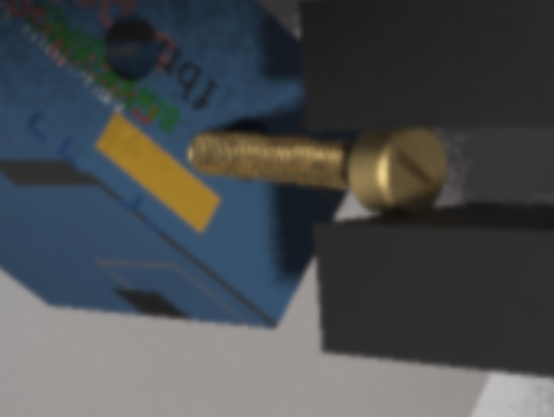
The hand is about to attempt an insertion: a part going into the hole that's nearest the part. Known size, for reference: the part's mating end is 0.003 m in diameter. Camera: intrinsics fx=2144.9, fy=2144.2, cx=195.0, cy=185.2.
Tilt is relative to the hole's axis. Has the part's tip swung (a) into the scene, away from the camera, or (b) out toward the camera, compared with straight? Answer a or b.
b
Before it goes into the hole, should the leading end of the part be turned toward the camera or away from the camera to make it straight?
away
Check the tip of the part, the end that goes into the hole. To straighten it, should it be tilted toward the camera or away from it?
Away from it
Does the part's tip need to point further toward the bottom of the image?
Yes
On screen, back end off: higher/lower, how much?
Lower, 3.4°
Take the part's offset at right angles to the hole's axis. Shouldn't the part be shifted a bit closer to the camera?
No
